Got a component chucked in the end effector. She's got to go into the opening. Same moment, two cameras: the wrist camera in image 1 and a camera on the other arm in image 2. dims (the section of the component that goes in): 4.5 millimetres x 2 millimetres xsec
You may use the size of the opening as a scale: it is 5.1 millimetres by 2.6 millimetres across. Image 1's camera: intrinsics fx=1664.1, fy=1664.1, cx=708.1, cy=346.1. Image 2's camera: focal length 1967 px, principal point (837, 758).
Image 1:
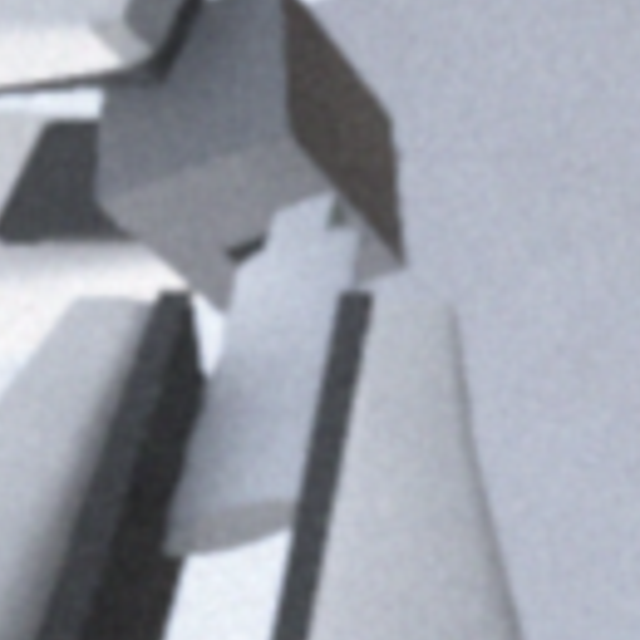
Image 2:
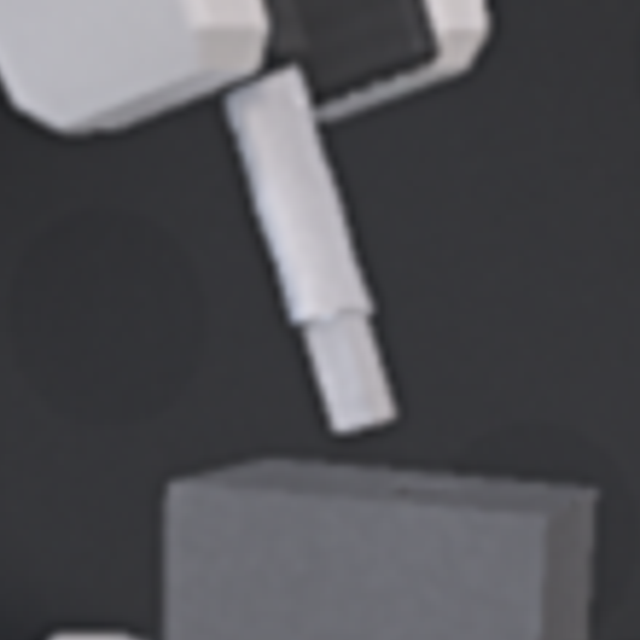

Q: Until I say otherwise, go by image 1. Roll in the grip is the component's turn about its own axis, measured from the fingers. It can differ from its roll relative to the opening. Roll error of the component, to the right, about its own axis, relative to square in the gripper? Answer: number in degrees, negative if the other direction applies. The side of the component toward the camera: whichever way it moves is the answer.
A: -23.6

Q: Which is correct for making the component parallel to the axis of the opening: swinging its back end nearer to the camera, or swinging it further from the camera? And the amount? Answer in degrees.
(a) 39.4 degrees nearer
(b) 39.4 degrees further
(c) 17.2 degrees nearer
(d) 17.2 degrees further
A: d

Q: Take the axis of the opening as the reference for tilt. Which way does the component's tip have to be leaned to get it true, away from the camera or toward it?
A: Toward

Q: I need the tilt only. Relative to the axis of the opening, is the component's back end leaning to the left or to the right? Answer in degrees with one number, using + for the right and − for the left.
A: -9.3

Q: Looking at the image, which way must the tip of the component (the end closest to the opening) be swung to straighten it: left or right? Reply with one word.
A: left

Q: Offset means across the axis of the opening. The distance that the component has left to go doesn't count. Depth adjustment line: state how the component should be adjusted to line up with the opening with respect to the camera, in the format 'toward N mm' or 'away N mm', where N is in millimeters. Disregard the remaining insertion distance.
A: away 7.0 mm

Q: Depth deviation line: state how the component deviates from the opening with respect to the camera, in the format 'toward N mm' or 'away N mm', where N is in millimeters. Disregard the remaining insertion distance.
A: toward 7.0 mm

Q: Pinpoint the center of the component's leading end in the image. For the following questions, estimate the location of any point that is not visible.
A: (311, 212)

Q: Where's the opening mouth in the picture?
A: (264, 249)

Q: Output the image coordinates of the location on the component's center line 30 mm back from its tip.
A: (242, 504)

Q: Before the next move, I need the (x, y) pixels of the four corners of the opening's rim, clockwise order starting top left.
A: (224, 250), (286, 227), (305, 247), (243, 269)

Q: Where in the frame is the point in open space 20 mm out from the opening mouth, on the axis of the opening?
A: (273, 482)

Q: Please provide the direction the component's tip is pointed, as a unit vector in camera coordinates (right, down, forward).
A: [-0.06, -0.61, 0.79]

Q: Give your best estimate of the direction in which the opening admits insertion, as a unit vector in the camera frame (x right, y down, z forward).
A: [-0.18, -0.81, 0.55]

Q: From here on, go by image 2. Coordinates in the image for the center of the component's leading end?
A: (366, 424)

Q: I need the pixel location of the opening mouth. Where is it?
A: (420, 488)

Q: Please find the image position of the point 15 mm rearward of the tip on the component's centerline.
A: (279, 139)

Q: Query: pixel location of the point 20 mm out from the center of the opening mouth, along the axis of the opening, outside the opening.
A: (436, 71)

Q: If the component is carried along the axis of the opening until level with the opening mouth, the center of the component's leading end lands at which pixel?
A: (365, 470)

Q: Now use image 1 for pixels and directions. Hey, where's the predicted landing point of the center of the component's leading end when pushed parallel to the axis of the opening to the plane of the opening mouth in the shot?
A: (310, 186)
